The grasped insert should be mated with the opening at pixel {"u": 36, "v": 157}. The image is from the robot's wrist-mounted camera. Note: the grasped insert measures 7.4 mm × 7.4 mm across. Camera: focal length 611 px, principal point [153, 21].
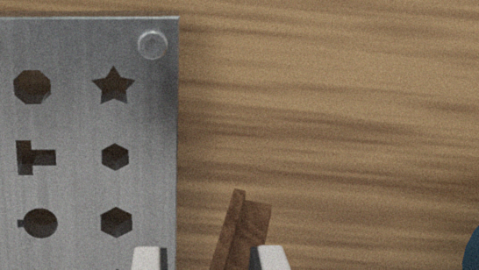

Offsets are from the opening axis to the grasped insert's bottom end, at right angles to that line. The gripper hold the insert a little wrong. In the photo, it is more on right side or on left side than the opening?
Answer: Right side
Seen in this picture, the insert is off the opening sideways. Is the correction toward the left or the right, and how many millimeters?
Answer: Toward the left, 44.4 mm
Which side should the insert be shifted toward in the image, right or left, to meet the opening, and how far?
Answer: Left, 44.4 mm
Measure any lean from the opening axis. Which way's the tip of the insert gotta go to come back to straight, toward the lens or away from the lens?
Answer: Away
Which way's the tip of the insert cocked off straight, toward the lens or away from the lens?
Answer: Toward
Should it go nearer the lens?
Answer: Yes
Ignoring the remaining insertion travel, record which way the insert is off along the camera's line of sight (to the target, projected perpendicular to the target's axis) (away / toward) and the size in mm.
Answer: Away, 2.8 mm
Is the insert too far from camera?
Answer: Yes
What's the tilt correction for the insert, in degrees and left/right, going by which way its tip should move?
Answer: 19° left
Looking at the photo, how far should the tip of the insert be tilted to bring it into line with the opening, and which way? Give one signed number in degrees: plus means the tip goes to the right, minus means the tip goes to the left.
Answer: -19°
